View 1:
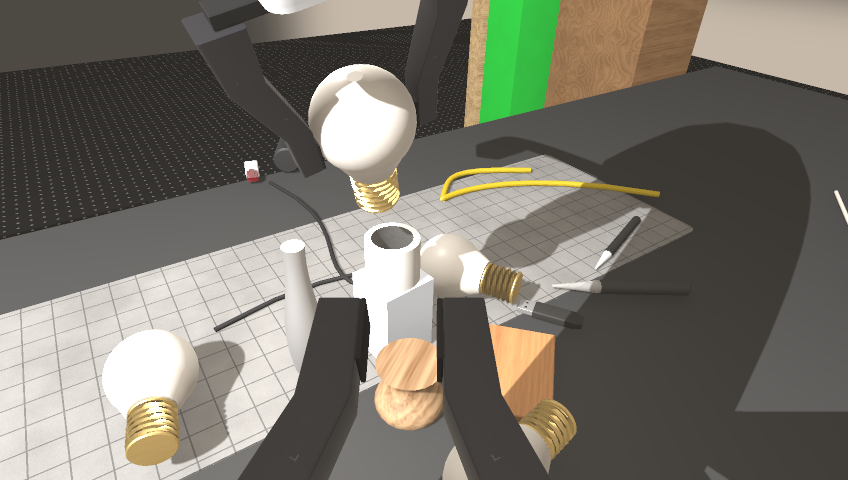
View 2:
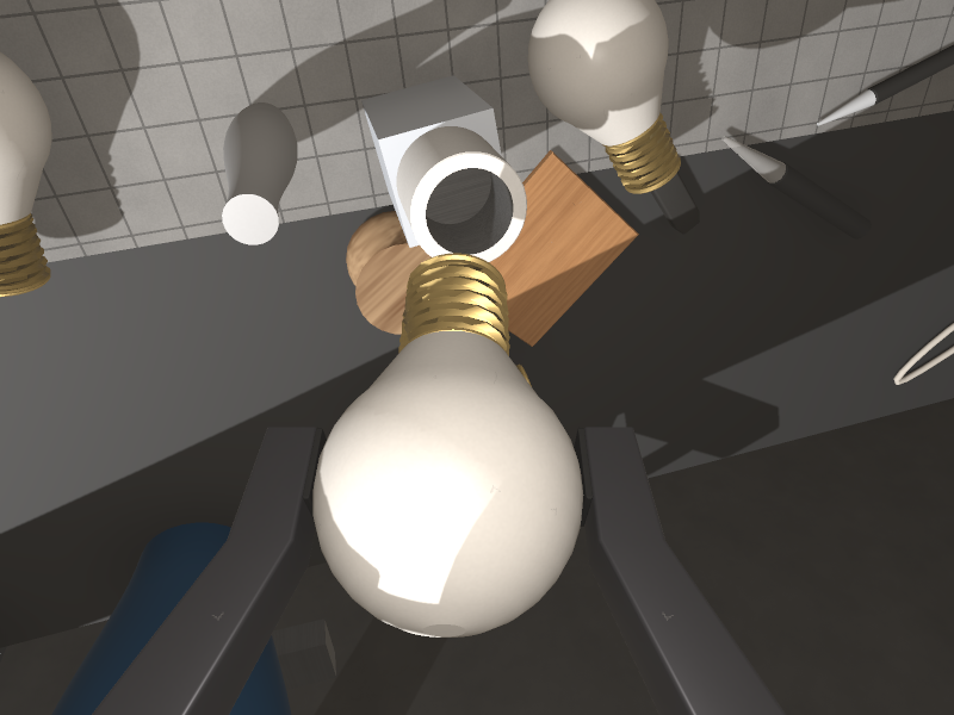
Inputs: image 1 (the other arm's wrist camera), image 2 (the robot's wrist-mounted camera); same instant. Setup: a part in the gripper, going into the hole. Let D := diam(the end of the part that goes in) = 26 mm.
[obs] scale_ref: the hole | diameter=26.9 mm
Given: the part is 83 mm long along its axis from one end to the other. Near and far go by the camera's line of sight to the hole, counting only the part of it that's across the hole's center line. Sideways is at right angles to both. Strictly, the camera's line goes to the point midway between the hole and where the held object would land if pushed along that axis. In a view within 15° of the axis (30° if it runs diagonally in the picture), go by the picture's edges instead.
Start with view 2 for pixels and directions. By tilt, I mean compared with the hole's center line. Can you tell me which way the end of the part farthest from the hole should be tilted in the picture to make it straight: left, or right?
Right

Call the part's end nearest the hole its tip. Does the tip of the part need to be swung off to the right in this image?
No.

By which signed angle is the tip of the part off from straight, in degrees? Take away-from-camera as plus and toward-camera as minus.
-9°

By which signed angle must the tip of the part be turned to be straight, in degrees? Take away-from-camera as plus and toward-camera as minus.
+9°

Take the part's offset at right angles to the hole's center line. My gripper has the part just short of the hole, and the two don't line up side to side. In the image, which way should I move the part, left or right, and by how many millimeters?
Right, 13 mm

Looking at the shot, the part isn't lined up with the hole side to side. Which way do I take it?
Right

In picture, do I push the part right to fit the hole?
Yes
